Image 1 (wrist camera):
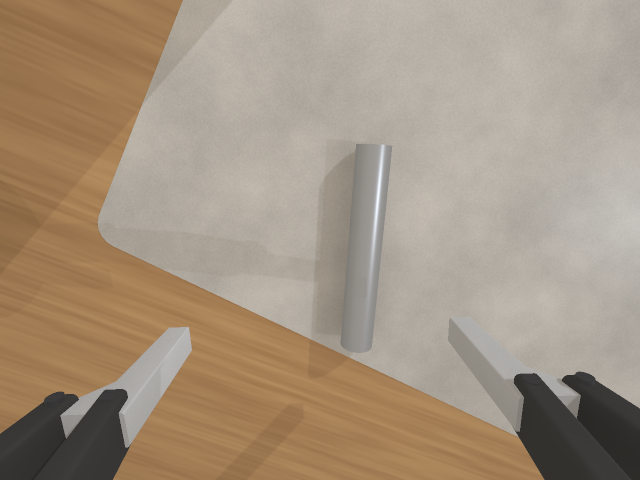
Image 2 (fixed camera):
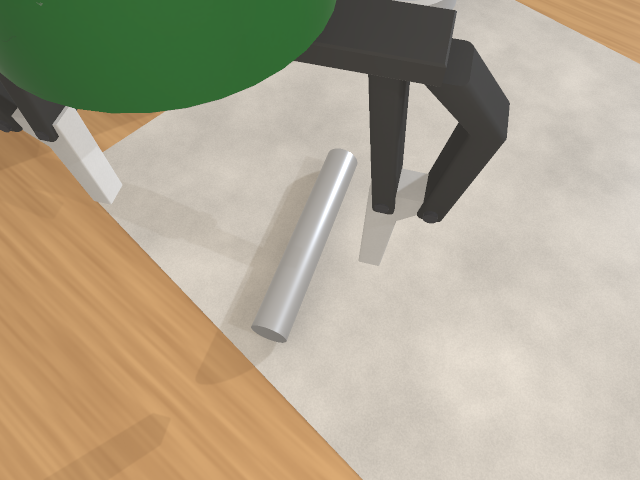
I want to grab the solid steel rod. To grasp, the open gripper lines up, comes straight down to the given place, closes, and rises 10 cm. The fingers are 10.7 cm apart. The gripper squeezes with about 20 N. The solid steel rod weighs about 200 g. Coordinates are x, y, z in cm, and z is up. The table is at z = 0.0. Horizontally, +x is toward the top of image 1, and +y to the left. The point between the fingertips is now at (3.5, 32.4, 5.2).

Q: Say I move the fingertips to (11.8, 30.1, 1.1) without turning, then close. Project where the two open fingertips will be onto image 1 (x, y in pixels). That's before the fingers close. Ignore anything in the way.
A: (253, 137) and (477, 129)

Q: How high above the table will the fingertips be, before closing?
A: 1.1 cm

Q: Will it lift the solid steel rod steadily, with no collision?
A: No

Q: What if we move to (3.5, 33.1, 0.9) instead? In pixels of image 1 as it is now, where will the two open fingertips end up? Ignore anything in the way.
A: (205, 298) and (404, 290)

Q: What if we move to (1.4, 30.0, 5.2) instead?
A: (249, 382) and (498, 373)
